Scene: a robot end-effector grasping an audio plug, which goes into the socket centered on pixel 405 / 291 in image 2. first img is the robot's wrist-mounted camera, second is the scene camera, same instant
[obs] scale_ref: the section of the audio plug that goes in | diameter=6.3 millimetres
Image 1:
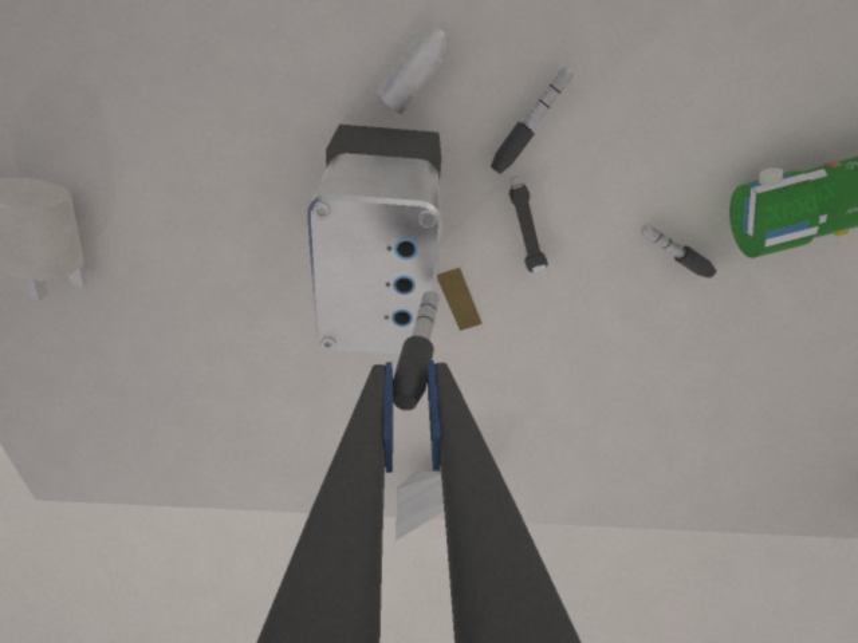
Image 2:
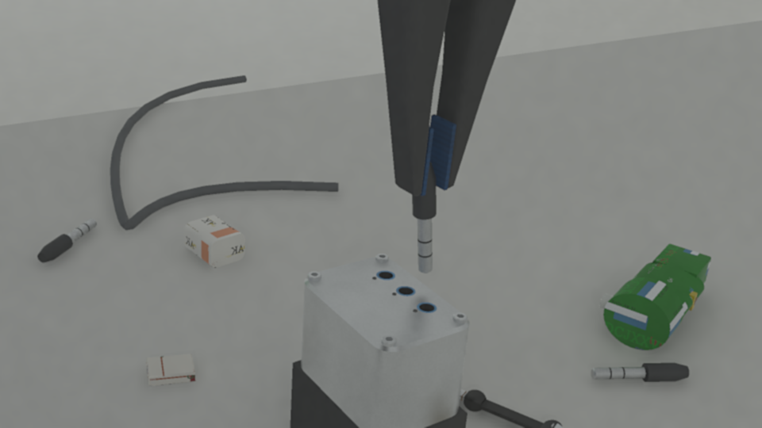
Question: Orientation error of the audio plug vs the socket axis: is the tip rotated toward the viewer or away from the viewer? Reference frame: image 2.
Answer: away

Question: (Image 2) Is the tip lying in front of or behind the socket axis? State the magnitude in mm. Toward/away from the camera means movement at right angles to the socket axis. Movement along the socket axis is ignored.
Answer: behind, 7 mm

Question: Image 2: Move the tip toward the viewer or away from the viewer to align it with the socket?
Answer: toward

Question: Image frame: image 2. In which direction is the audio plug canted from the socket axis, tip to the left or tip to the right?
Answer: right
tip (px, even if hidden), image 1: (431, 296)
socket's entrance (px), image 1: (404, 285)
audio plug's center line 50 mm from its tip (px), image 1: (407, 392)
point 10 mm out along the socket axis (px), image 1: (403, 299)
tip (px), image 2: (425, 270)
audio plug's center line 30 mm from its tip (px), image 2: (424, 213)
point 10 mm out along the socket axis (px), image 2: (407, 271)
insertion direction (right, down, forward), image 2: [-0.07, 0.89, 0.44]
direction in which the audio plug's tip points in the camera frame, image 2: [0.04, 0.84, 0.54]
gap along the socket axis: 8 mm
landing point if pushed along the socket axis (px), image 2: (423, 285)
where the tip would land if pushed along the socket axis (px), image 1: (430, 285)
